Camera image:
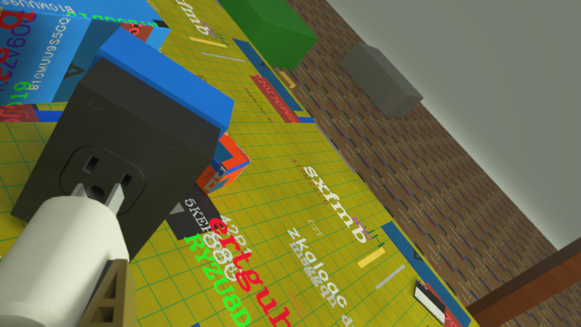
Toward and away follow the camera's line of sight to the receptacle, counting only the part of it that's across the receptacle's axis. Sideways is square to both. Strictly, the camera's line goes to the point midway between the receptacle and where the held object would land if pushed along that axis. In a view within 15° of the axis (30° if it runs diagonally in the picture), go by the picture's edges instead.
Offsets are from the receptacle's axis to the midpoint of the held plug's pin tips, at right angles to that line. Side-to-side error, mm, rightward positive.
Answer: 4.1 mm
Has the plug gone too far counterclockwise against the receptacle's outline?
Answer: Yes
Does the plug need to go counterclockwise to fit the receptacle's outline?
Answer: No
